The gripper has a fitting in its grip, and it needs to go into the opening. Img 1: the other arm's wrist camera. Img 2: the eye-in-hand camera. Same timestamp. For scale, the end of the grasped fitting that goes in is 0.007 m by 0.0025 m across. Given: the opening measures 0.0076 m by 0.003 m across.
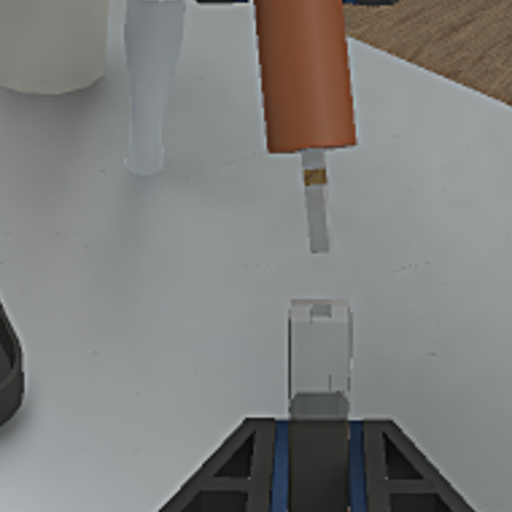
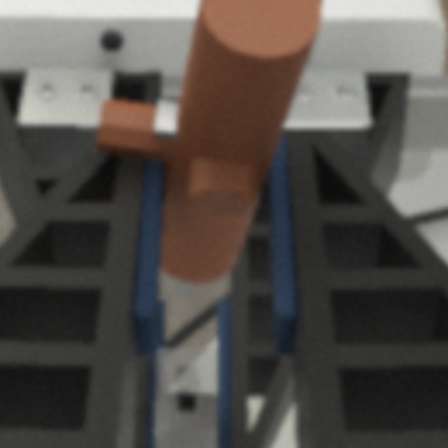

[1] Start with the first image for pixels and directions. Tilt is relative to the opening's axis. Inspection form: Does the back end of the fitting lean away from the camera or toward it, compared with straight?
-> The back end leans 9° away from the camera.

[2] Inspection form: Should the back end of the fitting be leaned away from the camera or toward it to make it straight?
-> The back end should be leaned 9° toward the camera.

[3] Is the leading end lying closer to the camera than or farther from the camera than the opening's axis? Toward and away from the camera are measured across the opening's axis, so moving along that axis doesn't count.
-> Closer

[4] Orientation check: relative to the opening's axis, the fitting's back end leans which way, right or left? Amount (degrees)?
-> 6° left

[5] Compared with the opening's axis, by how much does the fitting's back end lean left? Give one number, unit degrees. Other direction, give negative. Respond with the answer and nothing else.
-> 6
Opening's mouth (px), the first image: (320, 310)
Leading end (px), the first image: (322, 250)
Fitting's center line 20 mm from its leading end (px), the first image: (308, 104)
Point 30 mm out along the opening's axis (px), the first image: (322, 110)
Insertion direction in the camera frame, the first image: [-0.01, 0.99, 0.17]
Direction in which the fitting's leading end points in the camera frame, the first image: [0.10, 1.00, 0.02]
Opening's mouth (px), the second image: (186, 389)
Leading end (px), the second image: (186, 272)
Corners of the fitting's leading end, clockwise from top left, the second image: (180, 249), (197, 251), (192, 295), (175, 293)
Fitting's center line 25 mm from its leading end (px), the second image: (205, 206)
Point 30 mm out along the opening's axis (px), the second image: (184, 295)
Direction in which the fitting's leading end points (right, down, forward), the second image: [-0.10, 0.56, 0.82]
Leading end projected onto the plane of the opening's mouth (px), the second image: (187, 309)
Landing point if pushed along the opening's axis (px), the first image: (321, 335)

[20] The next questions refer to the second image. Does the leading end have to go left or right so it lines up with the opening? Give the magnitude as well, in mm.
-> 0.3 mm left

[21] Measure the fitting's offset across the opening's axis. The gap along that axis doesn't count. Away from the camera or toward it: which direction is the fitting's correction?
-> Toward the camera.
